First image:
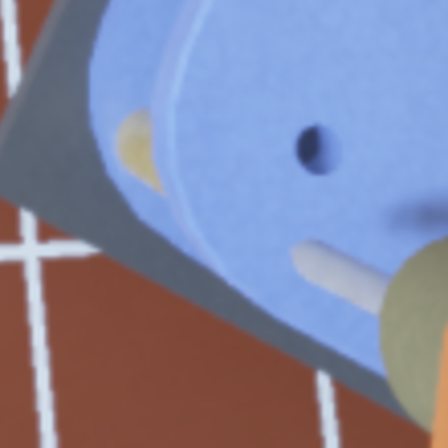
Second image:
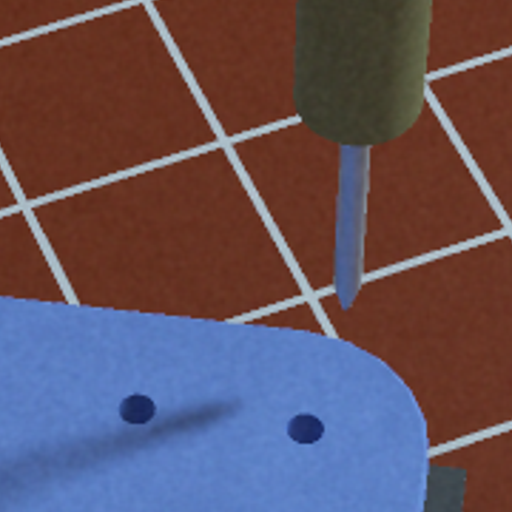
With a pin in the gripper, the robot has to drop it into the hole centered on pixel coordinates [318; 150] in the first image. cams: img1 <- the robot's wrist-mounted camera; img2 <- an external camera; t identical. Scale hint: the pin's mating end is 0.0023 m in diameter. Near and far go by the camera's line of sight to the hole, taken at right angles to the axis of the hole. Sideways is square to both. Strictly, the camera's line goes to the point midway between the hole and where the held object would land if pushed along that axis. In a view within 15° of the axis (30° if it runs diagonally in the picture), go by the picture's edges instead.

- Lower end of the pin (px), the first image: [292, 249]
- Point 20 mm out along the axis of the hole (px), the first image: [442, 207]
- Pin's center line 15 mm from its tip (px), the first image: [387, 296]
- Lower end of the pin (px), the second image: [345, 309]
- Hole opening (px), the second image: [305, 428]
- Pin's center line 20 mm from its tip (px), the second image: [355, 150]
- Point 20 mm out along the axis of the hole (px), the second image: [310, 273]
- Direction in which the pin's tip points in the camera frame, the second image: [0.03, 0.55, 0.83]
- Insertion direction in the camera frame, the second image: [0.03, 0.58, 0.81]
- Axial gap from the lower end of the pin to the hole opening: 0.85 cm
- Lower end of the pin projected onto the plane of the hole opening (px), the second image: [342, 373]
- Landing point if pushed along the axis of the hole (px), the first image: [248, 222]

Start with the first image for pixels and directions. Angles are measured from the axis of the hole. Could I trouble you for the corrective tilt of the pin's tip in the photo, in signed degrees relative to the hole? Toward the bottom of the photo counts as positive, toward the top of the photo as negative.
-1.8°

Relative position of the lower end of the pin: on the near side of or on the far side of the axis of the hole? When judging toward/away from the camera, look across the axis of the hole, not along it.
Near side

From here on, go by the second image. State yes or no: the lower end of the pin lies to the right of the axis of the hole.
Yes

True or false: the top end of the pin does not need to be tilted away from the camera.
False

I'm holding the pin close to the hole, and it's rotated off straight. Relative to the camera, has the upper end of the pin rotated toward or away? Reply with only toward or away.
toward
